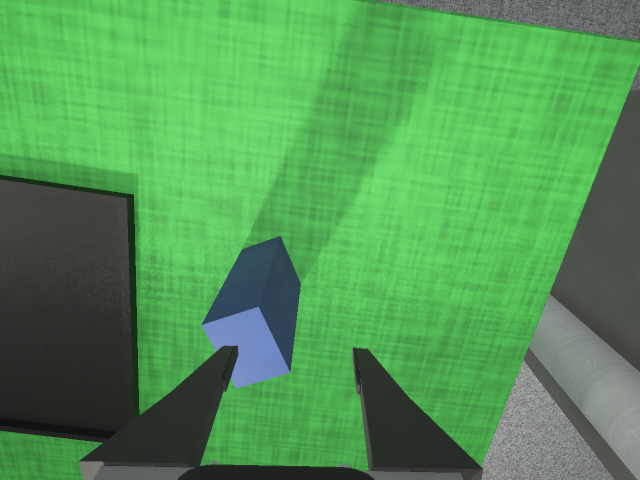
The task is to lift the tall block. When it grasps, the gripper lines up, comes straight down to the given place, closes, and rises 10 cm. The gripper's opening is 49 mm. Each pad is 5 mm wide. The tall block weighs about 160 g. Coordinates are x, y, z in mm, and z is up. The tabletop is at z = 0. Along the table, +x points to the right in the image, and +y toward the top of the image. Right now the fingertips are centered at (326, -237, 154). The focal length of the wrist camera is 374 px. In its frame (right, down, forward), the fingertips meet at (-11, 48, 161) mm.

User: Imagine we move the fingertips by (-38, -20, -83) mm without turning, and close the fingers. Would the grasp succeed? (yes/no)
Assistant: yes

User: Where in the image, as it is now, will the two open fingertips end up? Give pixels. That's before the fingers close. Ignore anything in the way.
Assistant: (209, 295) and (284, 296)
